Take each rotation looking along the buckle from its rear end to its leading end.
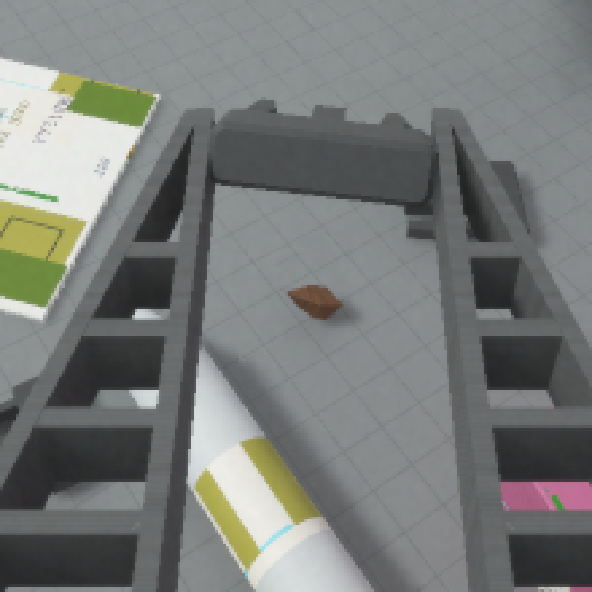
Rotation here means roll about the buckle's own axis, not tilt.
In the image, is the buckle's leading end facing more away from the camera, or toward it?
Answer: away
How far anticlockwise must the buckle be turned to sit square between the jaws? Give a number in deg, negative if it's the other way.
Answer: +6
